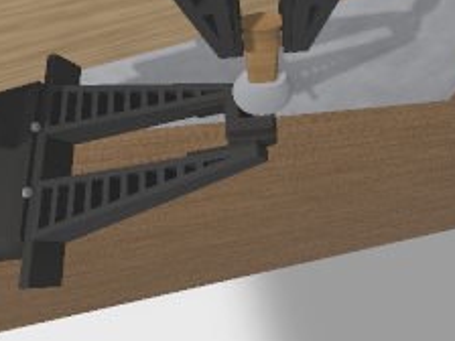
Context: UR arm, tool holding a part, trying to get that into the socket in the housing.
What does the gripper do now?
Move the part 6.0 mm left and 3.4 mm to the far side. Then push it straight in.

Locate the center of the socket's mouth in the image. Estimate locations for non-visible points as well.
(248,110)

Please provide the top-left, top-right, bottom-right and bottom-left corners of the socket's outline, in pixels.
(237,103), (258,102), (259,116), (238,118)

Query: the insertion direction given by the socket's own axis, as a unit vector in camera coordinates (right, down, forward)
[0.06, 0.44, 0.90]

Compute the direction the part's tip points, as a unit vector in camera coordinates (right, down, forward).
[0.03, 0.43, 0.90]

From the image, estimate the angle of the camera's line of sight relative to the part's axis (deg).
17.7 degrees

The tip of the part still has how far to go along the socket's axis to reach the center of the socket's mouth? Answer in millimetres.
Unclear from this far: probably 0 to 13 mm. A closer look would settle it.

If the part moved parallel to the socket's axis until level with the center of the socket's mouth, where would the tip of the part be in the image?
(263,115)
